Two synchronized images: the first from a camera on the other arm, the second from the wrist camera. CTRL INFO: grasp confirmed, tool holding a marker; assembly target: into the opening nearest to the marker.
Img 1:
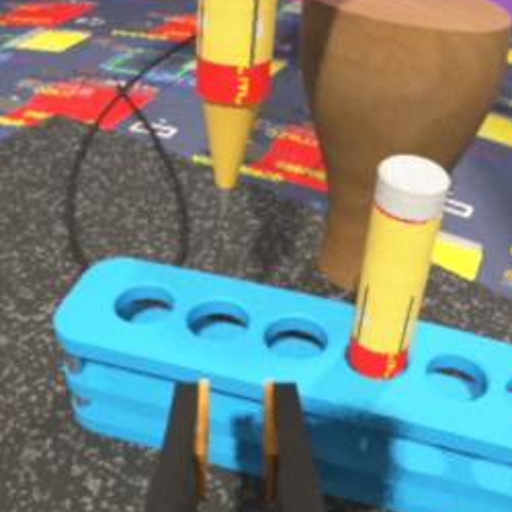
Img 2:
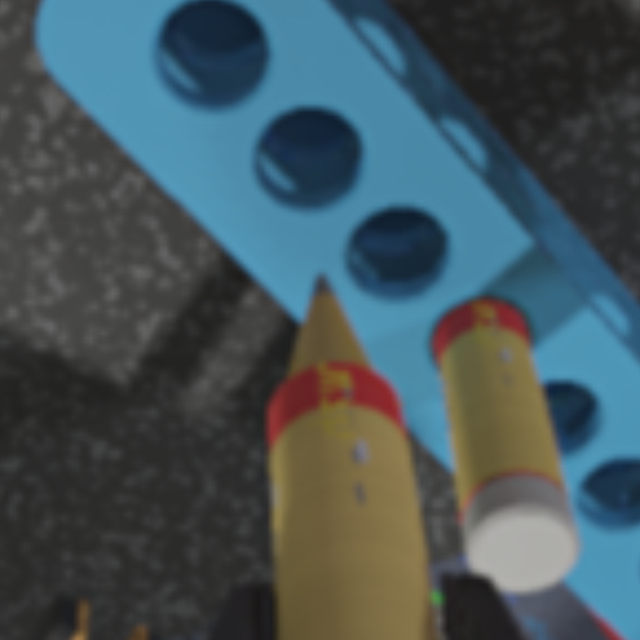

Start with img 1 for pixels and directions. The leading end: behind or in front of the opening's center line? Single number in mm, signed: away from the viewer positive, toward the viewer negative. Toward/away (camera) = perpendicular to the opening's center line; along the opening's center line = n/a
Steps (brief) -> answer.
Img 1: leading end at [224, 211], opening at [217, 317]
Img 2: leading end at [321, 277], opening at [310, 159]
Let g be the gap along the axis, d the offset away from img 1's camera, and s the offset to the right in img 1
s ≈ 1.7 mm
In img 1 it looks 26.7 mm out along the axis: 0.75 g + 0.66 d = 26.7
In img 2 it looks 16.2 mm out along the axis: 0.41 g - 0.78 d + 0.47 s = 16.2
Solving: g = 36.2 mm, d = -0.7 mm
Answer: -0.7
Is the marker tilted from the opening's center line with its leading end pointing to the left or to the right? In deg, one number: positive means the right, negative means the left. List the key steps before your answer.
Leading end at [224, 211]
50 mm back along its center line: [236, 19]
If it were straight, that would be at [226, 18]
The difference has a component of 10.5 px to the right
At about 4.79 px/mm, that's 10.5 / 4.79 = 2.2 mm
Its tail end leans asin(2.2 / 50) = 3° that way, so its leading end points to the left
Answer: -3
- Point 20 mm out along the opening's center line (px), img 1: [217, 261]
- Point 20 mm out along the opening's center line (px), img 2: [312, 216]
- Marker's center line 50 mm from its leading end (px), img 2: [344, 505]
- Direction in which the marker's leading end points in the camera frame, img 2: [-0.05, -0.62, 0.79]
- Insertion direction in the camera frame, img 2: [-0.01, -0.60, 0.80]
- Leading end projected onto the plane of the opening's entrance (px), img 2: [317, 167]
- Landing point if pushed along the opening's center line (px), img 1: [223, 319]
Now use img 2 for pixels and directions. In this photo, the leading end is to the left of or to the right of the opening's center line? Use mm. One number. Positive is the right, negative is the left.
+1.1
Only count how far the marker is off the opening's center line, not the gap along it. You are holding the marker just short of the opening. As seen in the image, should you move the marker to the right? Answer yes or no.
No
